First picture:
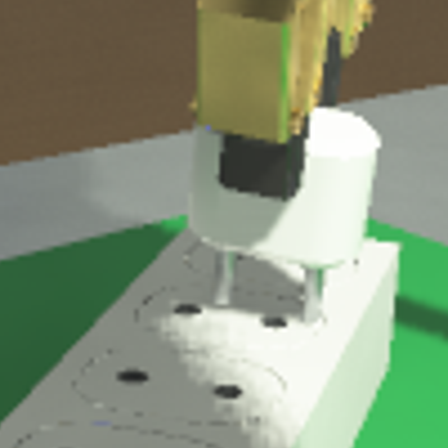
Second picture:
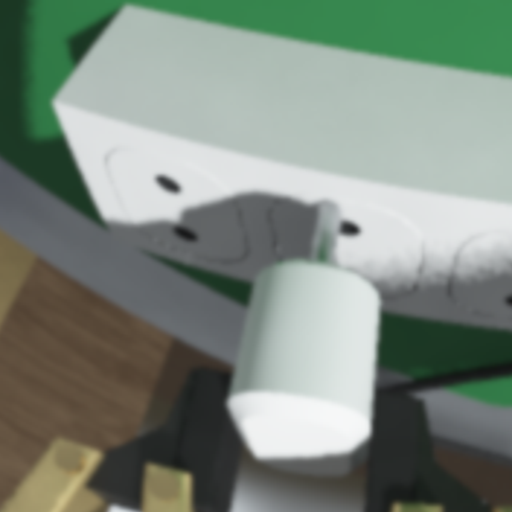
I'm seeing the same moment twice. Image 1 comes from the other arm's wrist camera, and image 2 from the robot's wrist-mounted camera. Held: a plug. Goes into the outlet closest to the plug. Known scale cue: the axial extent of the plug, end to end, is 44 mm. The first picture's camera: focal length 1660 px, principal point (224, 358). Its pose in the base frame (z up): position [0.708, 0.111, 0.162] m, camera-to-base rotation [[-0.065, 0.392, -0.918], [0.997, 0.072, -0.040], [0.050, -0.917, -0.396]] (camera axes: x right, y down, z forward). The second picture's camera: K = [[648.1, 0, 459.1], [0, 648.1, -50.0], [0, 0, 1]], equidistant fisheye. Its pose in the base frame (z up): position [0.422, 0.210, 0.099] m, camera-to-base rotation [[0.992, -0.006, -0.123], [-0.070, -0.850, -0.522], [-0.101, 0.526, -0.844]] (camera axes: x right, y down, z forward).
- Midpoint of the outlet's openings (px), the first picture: (230, 316)
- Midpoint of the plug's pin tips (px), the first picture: (264, 311)
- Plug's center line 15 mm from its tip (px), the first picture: (272, 247)
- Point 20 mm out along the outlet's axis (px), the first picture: (235, 225)
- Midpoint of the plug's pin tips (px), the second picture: (330, 237)
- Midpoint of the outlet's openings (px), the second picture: (345, 252)
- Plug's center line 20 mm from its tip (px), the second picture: (317, 325)
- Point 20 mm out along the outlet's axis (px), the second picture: (324, 338)
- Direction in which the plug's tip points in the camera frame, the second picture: [-0.01, -0.48, 0.88]
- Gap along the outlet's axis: 1.1 mm
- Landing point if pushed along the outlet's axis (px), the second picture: (332, 232)
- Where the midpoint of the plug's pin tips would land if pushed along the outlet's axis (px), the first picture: (264, 316)

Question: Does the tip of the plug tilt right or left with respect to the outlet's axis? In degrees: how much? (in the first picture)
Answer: 3° left

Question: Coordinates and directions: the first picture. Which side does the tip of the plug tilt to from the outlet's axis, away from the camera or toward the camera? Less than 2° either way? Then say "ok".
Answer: Away

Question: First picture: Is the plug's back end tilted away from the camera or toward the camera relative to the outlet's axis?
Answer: Toward

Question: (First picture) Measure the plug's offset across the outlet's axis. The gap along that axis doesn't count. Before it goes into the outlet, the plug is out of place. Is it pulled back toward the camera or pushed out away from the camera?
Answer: Pushed out

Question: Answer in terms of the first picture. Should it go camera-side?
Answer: Yes.

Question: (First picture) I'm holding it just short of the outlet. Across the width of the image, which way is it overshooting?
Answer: To the right.

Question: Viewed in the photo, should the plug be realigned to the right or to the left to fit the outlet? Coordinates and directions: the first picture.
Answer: Left
